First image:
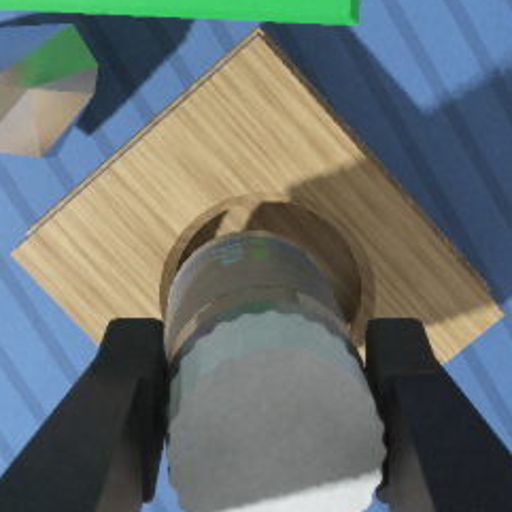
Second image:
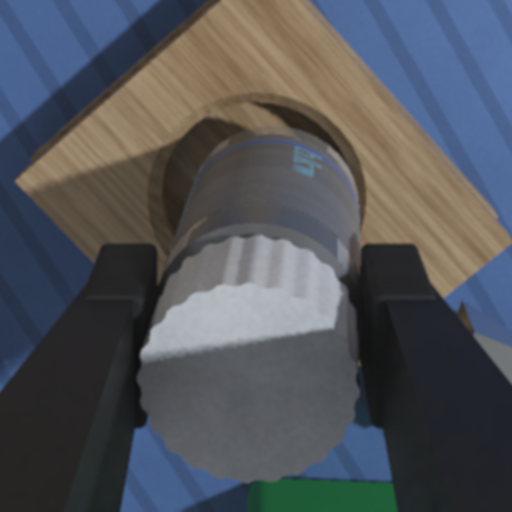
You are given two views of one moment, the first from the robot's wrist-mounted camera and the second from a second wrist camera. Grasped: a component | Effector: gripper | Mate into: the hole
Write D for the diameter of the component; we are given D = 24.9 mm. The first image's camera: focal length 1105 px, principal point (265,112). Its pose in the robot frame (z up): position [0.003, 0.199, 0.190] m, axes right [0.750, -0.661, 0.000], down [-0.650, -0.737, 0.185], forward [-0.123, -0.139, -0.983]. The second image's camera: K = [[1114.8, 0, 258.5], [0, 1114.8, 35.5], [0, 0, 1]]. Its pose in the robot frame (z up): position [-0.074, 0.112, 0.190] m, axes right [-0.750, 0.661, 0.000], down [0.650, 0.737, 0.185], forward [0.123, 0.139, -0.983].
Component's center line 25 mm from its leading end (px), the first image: (260,365)
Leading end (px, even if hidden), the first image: (249,306)
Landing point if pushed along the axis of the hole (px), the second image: (275,195)
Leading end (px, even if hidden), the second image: (275,200)
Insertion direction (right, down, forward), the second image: [0.00, -0.19, 0.98]
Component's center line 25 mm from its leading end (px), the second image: (264,274)

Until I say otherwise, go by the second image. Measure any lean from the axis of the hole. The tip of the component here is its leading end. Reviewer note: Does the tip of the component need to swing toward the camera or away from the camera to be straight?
The tip needs to swing 3° away from the camera.
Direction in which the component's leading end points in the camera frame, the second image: [0.07, -0.24, 0.97]
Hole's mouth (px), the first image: (267,297)
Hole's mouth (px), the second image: (256,199)

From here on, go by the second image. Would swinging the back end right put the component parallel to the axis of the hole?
Yes
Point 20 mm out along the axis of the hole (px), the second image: (256,248)

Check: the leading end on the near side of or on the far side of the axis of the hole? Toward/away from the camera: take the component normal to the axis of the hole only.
Near side

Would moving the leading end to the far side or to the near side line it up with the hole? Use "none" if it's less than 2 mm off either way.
none
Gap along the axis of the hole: 2.4 mm
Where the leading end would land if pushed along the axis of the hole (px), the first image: (249,301)
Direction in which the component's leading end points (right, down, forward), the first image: [-0.07, -0.13, 0.99]

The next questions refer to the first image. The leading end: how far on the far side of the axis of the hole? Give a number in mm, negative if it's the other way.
0.7

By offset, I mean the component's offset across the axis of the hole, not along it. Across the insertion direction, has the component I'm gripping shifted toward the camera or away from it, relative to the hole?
It has shifted away from the camera.

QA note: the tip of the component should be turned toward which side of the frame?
Right

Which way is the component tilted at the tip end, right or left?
Left
